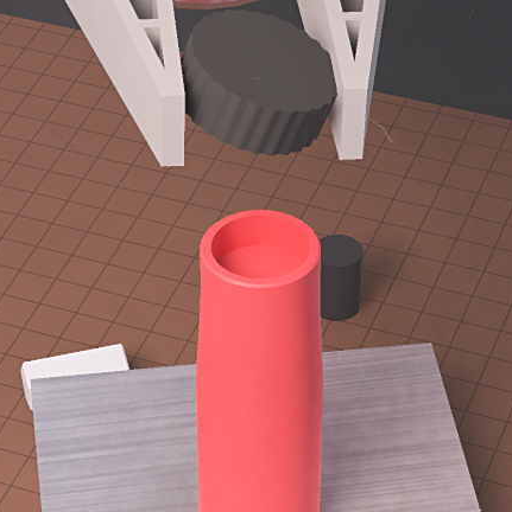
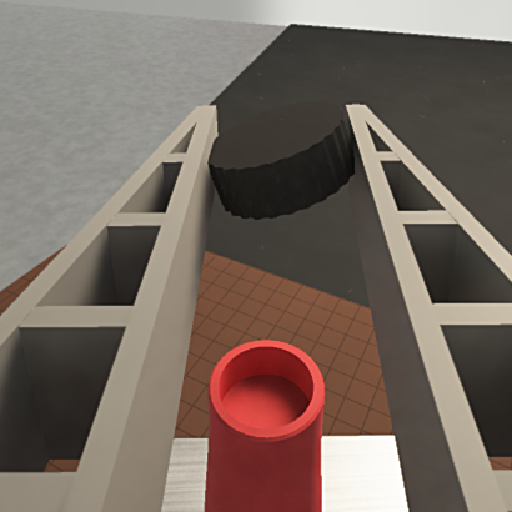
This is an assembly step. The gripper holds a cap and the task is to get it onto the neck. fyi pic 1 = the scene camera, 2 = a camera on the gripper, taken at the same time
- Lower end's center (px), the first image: (247, 102)
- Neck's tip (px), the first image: (260, 246)
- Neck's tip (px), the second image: (266, 384)
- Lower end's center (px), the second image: (288, 177)
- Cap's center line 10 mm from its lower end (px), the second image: (275, 138)
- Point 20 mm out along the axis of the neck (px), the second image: (268, 314)
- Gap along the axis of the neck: 48.1 mm
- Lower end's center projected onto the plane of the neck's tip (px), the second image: (283, 347)
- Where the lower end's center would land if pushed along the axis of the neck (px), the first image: (247, 279)
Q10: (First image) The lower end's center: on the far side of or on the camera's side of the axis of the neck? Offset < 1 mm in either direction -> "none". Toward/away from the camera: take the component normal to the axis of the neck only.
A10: Camera's side
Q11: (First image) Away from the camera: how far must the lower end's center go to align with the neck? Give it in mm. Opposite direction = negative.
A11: 11.2
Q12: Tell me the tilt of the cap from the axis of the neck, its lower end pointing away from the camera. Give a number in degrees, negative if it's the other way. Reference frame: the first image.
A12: 1
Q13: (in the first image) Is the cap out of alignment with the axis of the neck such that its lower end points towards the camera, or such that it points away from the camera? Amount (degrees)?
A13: Away, 1°
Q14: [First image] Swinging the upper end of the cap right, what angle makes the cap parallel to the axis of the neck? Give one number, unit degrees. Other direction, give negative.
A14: -19
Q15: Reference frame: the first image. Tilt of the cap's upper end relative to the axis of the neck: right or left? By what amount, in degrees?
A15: Right, 19°
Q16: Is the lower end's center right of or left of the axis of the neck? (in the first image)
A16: Left
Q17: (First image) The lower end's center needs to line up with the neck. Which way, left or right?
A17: Right
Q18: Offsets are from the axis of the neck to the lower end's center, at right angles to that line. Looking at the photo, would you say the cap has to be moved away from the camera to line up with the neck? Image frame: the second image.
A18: No
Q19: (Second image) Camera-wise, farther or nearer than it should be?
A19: Farther
